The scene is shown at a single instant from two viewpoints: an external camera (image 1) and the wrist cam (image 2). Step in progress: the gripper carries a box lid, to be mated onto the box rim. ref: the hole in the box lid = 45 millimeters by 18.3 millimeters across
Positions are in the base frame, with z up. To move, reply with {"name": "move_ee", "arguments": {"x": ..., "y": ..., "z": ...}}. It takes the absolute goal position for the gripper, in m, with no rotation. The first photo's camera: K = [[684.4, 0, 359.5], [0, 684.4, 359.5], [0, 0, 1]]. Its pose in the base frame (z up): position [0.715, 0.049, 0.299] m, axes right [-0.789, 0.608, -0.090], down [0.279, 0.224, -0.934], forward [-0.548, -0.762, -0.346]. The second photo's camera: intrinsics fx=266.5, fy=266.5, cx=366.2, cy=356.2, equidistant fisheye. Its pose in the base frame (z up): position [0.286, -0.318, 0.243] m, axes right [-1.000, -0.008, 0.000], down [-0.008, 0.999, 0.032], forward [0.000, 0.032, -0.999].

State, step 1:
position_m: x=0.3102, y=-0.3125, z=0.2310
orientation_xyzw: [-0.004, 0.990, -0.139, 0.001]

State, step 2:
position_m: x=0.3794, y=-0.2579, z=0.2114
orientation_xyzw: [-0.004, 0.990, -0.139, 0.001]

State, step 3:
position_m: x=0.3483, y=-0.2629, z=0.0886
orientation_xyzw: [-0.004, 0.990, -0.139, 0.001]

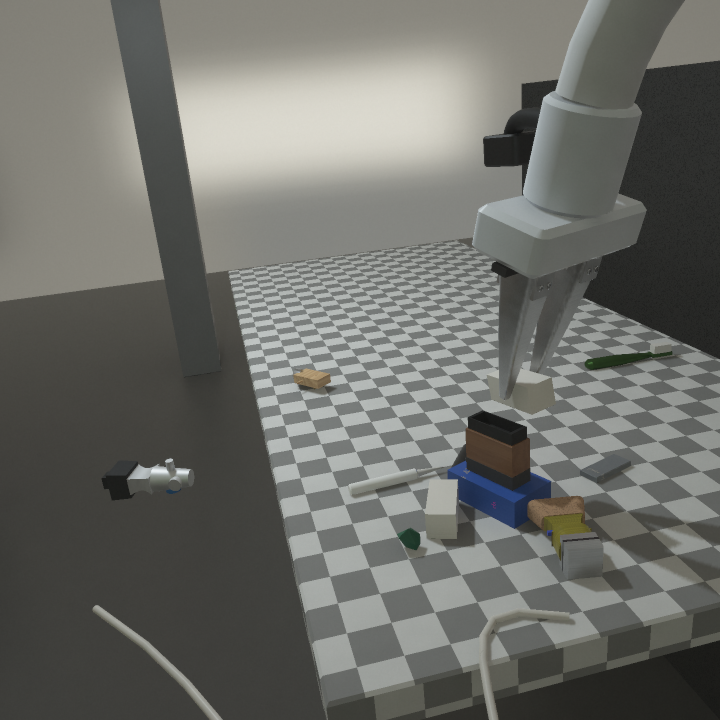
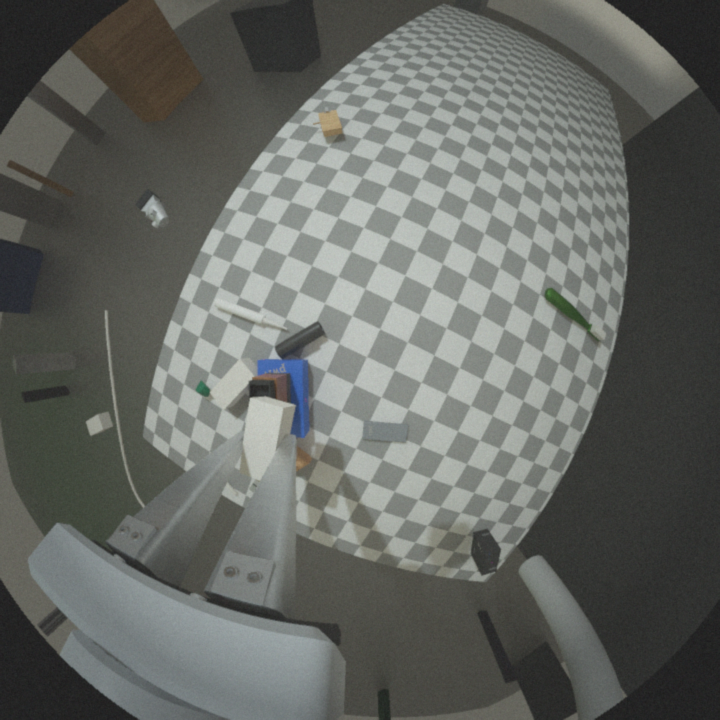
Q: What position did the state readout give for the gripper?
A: x=0.3483, y=-0.2629, z=0.0886
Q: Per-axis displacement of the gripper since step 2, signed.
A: x=-0.0311, y=-0.0050, z=-0.1228
